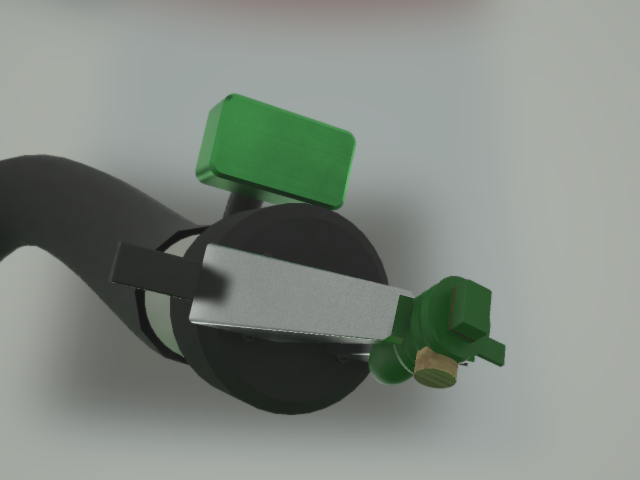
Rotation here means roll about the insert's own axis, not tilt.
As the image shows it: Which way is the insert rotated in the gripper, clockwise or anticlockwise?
Clockwise
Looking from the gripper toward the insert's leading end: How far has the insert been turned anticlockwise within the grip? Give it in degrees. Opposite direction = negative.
11
